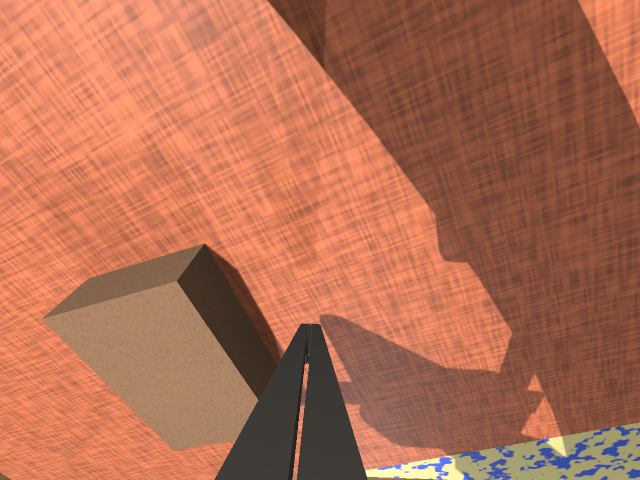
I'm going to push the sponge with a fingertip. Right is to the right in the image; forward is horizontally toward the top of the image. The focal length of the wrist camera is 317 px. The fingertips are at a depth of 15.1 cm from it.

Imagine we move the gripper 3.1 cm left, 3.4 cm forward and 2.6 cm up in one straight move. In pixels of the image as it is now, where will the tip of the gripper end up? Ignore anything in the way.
(215, 307)

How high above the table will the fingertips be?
4.2 cm

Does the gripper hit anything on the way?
No.

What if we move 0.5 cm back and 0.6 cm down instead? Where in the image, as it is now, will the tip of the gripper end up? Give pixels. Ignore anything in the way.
(311, 325)

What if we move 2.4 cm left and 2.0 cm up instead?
(251, 358)

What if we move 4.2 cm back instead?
(311, 384)

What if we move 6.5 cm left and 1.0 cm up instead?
(168, 337)

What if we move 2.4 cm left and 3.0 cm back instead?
(267, 368)
